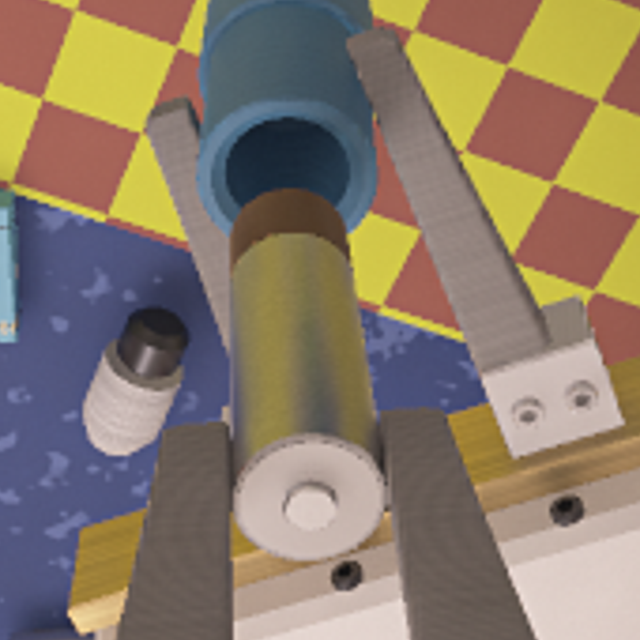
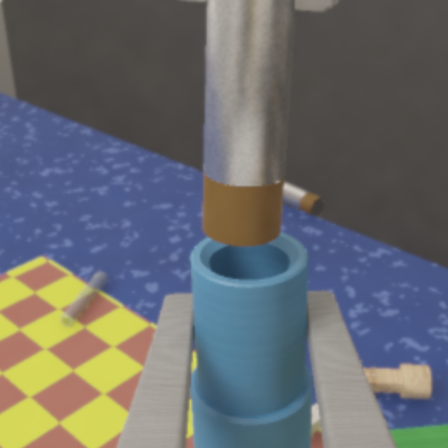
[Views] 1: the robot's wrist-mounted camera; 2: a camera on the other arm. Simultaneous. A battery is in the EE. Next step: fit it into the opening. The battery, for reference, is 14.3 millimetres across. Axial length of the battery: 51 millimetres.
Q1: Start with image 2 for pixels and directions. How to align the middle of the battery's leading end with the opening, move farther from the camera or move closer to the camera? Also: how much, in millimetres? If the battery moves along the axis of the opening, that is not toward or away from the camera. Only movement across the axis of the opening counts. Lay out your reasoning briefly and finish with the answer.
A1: Image 2: tip at (241, 230), opening at (249, 253)
Image 1: tip at (288, 240), opening at (287, 179)
Let g be the gap along the axis, d the offset away from image 2's camera, and s the offset to the right in image 2
s ≈ -1.4 mm
In image 2 it looks 4.3 mm out along the axis: 0.87 g + 0.49 d = 4.3
In image 1 it looks 7.3 mm out along the axis: 0.48 g - 0.82 d - 0.32 s = 7.3
Solving: g = 7.3 mm, d = -4.1 mm
Final answer: farther, 4.1 mm
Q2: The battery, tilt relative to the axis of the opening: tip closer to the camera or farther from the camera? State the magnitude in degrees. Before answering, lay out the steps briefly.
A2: If it were straight, the battery would be seen about 62° from end-on
It's seen about 64° from end-on
Its back end leans 64 - 62 = 2° farther from the camera, so its tip points closer to the camera
Final answer: closer, 2°
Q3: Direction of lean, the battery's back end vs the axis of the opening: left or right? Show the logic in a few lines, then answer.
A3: Tip at (241, 230)
30 mm back along its center line: (248, 67)
If it were straight, that would be at (238, 68)
The difference has a component of 10.5 px right
At about 6.03 px/mm, that's 10.5 / 6.03 = 1.7 mm
Its back end leans asin(1.7 / 30) = 3° that way, so its tip points left
Final answer: right
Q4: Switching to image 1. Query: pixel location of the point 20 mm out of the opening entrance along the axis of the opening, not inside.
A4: (286, 265)
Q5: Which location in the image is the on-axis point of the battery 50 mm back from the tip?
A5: (310, 501)
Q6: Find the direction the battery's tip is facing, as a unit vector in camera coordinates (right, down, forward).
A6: [-0.07, -0.42, 0.90]
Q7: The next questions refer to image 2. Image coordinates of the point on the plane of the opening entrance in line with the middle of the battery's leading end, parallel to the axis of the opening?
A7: (242, 264)
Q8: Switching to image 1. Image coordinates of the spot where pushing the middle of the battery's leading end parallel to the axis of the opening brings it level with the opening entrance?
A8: (288, 210)
